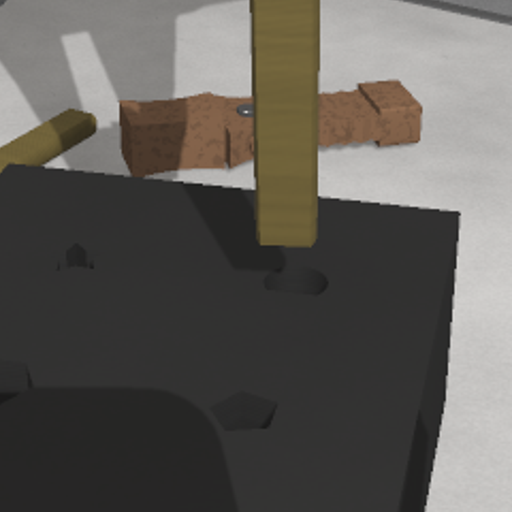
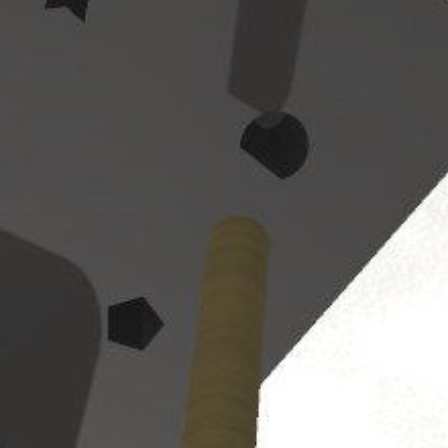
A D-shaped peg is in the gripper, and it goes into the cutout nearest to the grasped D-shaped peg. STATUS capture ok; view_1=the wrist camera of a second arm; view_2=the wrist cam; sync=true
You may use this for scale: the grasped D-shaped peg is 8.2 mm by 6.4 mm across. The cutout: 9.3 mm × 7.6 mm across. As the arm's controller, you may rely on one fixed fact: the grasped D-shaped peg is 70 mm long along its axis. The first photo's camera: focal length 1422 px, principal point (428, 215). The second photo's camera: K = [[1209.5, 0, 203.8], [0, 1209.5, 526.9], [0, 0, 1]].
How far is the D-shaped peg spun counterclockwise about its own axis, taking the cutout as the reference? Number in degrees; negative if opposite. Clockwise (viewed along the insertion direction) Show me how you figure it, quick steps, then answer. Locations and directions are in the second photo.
Across its leading end, its midline runs from (211, 227) to (265, 256)
Matched to the cutout, that would run from (213, 224) to (262, 259)
So it's rolled about 8° counterclockwise
Final answer: 8
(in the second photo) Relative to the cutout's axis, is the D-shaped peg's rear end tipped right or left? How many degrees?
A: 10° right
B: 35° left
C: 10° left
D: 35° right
C
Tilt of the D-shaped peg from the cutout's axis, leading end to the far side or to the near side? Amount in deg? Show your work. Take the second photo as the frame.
Leading end at (238, 241)
30 mm back along its center line: (223, 394)
If it were straight, that would be at (259, 344)
The difference has a component of 43.4 px to the far side
At about 8.11 px/mm, that's 43.4 / 8.11 = 5.4 mm
Its rear end leans asin(5.4 / 30) = 10° that way, so its leading end points to the near side
Final answer: near side, 10°
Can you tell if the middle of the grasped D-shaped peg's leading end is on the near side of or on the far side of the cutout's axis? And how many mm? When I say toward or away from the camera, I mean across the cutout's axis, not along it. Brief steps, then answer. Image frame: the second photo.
The second photo: leading end at (238, 241), cutout at (274, 146)
The first photo: leading end at (286, 235), cutout at (295, 282)
Let g be the gap along the axis, d the offset away from the second photo's camera, and s the offset to the right in the second photo
s ≈ -7.7 mm
In the second photo it looks 9.5 mm out along the axis: 0.31 g + 0.95 d + 0.07 s = 9.5
In the first photo it looks 6.2 mm out along the axis: 0.86 g - 0.38 d + 0.35 s = 6.2
Solving: g = 13.1 mm, d = 6.3 mm
Final answer: far side, 6.3 mm
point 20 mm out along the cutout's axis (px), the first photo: (298, 158)
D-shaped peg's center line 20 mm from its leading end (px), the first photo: (285, 120)
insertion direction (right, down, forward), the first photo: [-0.06, 0.88, 0.47]
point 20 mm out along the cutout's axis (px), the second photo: (291, 197)
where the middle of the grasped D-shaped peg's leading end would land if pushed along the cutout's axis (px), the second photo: (231, 206)
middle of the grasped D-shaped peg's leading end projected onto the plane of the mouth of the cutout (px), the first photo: (285, 318)
